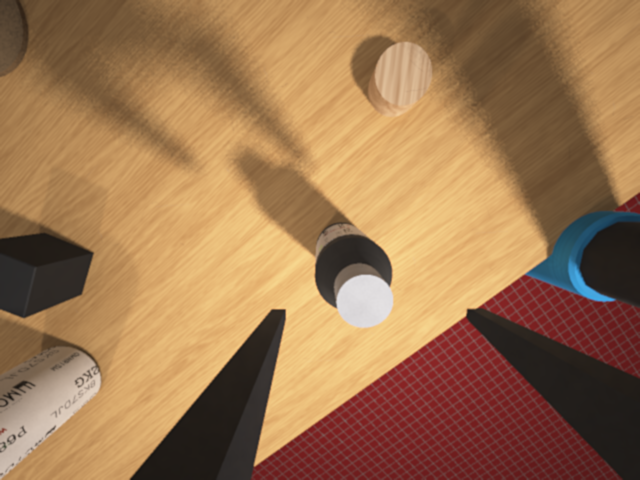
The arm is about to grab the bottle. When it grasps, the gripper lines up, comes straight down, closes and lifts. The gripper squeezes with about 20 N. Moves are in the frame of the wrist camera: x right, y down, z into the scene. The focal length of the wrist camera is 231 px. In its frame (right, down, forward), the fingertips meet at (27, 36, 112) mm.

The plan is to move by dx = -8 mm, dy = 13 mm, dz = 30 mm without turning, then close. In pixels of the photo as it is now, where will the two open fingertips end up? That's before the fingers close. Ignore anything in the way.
(280, 318) and (422, 318)

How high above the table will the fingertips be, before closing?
103 mm

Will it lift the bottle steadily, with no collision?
No.

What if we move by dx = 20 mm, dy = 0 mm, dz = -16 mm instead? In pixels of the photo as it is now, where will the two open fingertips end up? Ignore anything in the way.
(328, 325) and (538, 324)

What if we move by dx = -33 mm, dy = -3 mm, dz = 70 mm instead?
(256, 281) and (367, 281)
